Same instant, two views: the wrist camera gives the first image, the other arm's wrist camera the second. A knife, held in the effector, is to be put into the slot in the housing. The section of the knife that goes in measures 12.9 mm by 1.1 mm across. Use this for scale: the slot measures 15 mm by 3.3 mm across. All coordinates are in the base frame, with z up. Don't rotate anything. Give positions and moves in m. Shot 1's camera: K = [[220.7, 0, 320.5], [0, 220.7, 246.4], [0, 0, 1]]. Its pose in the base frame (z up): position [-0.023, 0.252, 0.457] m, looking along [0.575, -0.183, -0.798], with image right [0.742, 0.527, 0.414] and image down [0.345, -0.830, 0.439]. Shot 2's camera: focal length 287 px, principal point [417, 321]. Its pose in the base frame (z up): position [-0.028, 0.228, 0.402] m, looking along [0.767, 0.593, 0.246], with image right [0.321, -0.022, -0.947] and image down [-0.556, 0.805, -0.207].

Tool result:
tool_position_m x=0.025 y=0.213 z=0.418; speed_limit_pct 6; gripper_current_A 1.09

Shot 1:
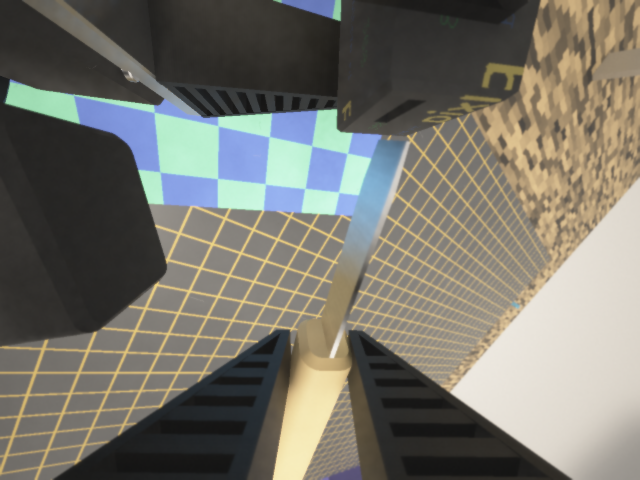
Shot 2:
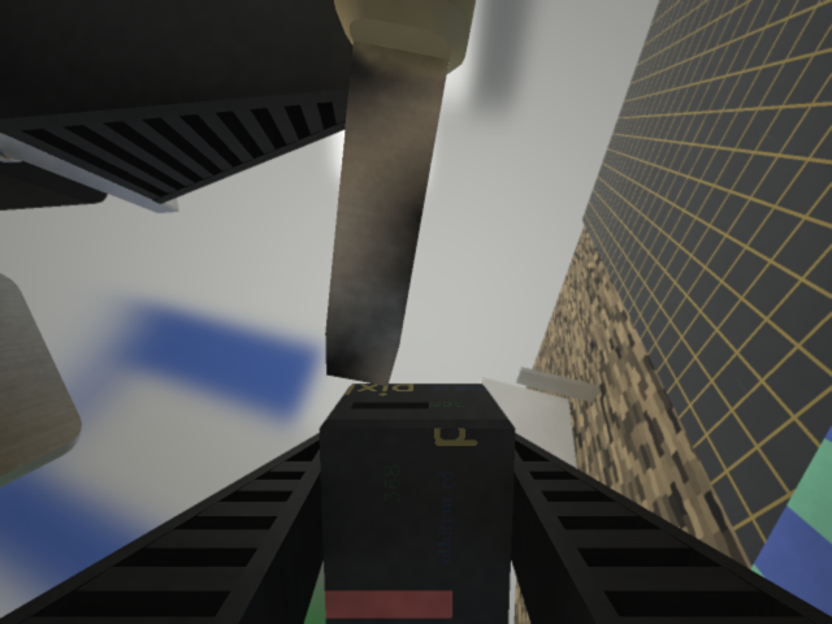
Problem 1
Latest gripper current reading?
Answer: 1.09 A
